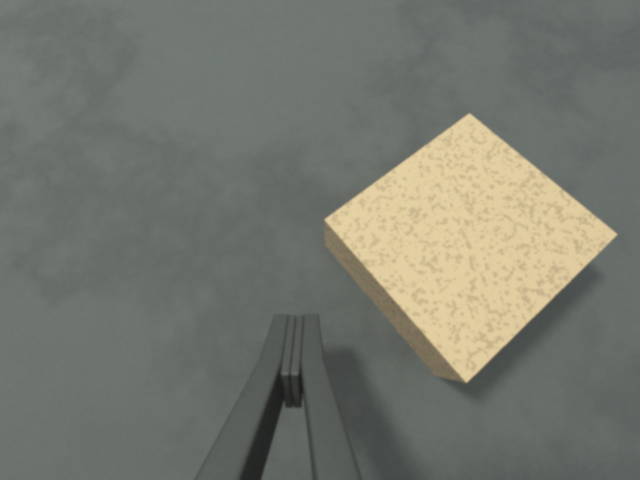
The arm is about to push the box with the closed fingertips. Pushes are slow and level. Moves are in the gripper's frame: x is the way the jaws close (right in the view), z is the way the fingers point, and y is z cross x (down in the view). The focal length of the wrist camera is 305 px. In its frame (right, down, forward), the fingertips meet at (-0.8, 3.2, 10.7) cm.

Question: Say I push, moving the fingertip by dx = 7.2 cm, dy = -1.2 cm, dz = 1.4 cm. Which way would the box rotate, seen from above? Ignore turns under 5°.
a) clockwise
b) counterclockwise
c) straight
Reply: b
